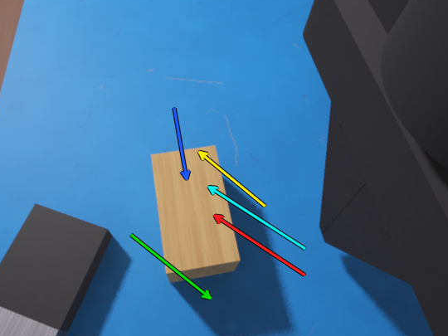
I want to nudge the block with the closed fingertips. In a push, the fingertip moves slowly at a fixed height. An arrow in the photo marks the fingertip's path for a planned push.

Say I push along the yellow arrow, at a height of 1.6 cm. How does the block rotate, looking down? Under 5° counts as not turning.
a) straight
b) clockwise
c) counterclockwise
c
